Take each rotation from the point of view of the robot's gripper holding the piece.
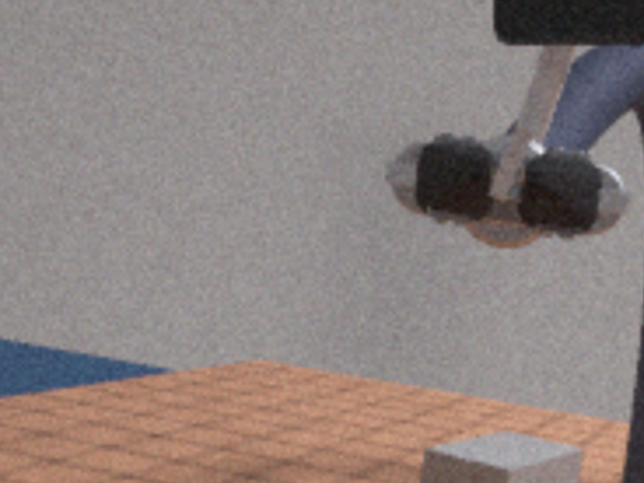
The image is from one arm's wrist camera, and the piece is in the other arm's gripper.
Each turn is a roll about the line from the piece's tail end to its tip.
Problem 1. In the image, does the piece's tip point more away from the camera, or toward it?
toward
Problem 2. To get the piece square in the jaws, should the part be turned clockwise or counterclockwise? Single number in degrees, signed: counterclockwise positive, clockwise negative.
-17
